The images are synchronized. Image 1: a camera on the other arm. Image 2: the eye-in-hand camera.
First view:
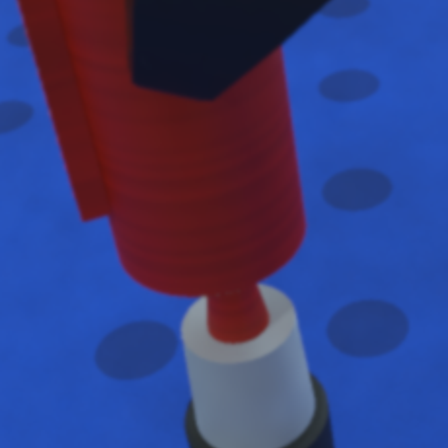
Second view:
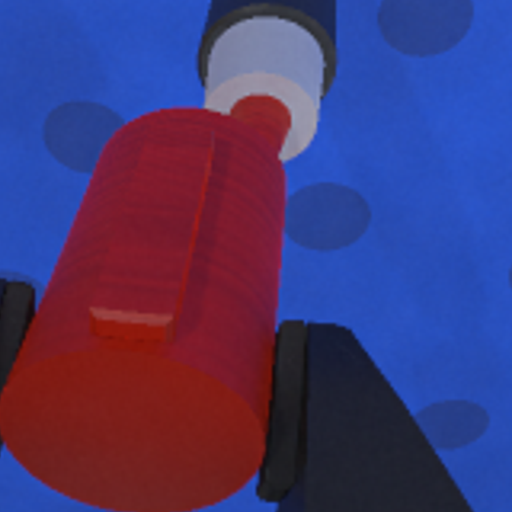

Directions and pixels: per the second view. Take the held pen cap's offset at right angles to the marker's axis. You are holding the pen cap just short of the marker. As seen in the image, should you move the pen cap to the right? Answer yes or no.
Yes
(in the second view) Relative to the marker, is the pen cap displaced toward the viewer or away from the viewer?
Toward the viewer
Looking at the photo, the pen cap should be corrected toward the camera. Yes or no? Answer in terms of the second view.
No
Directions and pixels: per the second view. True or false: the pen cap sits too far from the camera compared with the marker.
False
